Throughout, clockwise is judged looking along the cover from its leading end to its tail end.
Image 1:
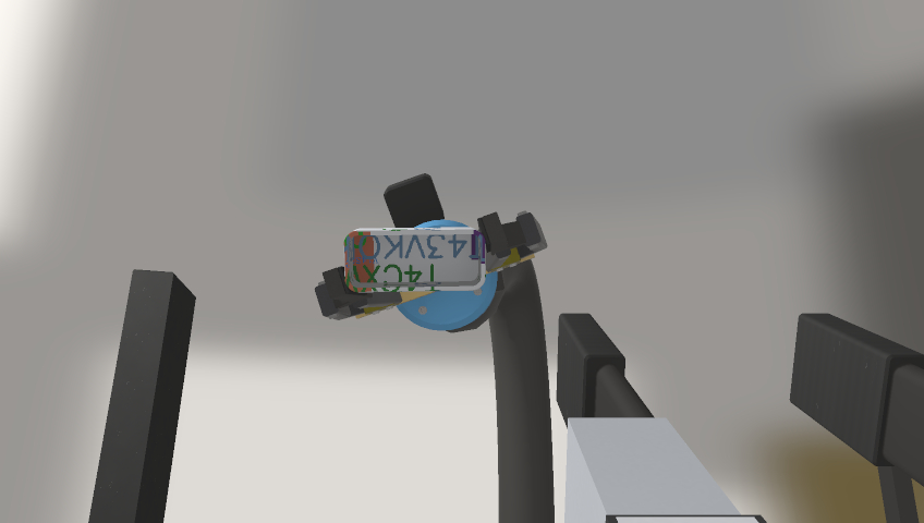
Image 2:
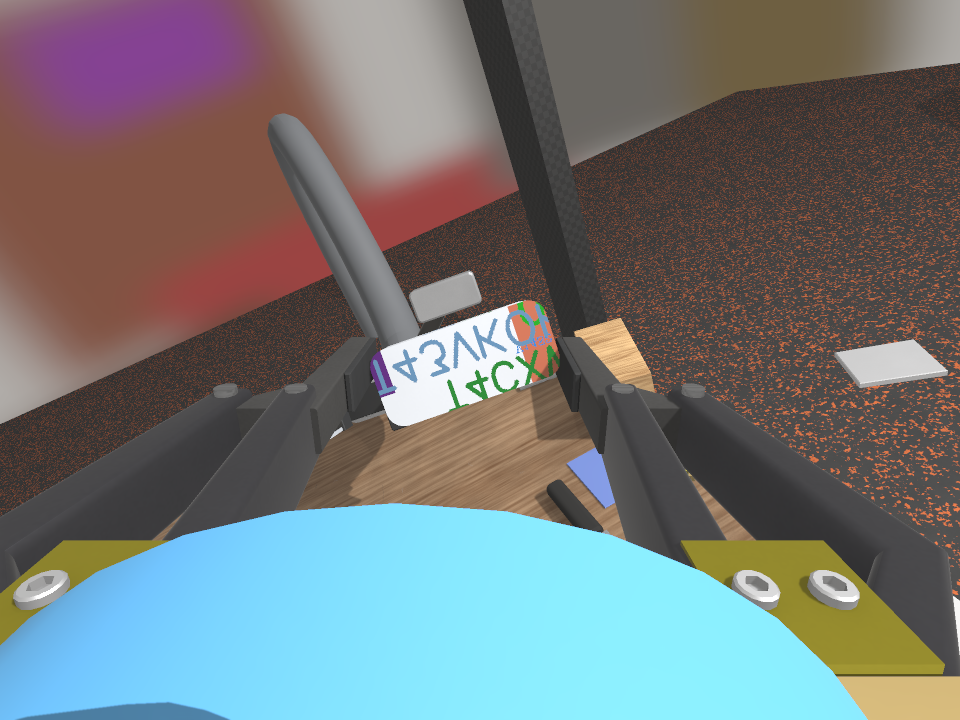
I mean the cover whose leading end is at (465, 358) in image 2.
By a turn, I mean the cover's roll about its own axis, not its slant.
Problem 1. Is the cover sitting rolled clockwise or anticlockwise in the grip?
Clockwise
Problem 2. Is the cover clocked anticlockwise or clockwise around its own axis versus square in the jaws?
Clockwise
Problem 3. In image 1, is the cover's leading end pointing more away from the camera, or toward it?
Toward
